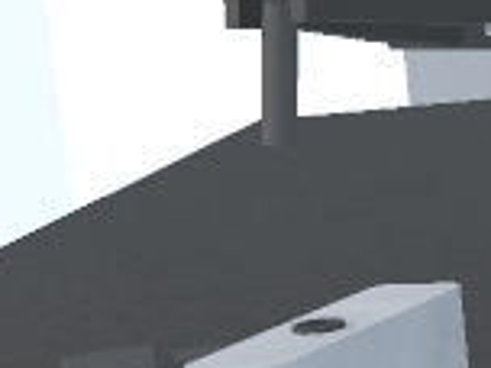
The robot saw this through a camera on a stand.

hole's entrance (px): [318, 323]
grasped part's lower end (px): [279, 142]
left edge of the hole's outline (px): [296, 325]
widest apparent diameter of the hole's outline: 44 px
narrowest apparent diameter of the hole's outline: 8 px
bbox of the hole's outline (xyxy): [296, 318, 339, 327]
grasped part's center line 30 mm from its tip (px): [280, 18]
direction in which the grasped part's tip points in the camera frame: [-0.03, 0.94, 0.34]
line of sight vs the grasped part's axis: 78°
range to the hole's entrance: 55.8 cm
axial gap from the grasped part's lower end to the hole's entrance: 42 mm
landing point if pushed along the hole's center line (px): [299, 312]
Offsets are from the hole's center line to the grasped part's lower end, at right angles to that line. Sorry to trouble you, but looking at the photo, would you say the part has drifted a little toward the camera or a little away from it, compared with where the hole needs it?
away
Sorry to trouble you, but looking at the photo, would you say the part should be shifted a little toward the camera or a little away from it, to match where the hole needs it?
toward
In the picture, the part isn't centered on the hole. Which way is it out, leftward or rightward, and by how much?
Leftward, 4 mm
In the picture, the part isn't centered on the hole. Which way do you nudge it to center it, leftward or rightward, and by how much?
Rightward, 4 mm
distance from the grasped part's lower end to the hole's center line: 18 mm
